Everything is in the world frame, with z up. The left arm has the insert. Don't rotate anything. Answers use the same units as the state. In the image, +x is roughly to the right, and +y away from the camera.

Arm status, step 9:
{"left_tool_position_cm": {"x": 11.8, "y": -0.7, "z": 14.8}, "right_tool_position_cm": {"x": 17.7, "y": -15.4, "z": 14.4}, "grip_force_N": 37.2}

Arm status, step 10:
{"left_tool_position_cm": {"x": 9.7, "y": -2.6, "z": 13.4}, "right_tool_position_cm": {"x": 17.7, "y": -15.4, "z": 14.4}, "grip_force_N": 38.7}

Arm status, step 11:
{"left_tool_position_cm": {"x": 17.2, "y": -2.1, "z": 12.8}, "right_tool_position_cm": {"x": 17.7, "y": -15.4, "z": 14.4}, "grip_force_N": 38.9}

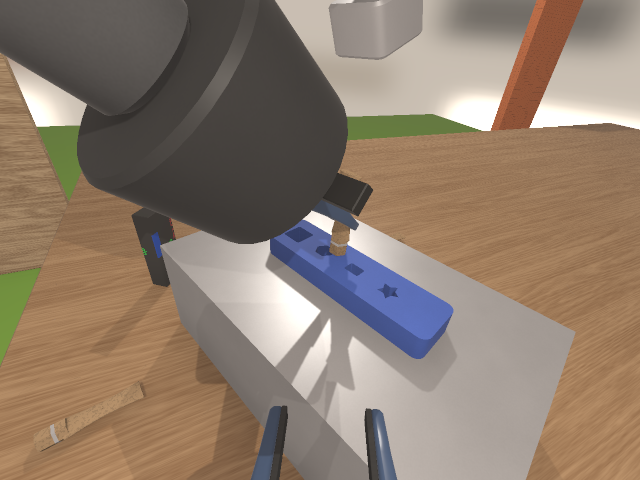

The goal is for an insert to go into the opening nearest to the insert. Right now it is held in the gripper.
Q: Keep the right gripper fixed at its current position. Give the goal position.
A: {"x": 17.7, "y": -15.4, "z": 14.4}
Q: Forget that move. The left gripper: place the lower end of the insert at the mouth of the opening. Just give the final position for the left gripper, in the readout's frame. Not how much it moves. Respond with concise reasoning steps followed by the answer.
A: Now at {"x": 17.2, "y": -2.1, "z": 12.8}
Move by {"x": -0.9, "y": 0.0, "z": -0.1}
x: 17.2 - 0.9 = 16.3
y: -2.1 + 0.0 = -2.1
z: 12.8 - 0.1 = 12.7
=> {"x": 16.3, "y": -2.1, "z": 12.7}
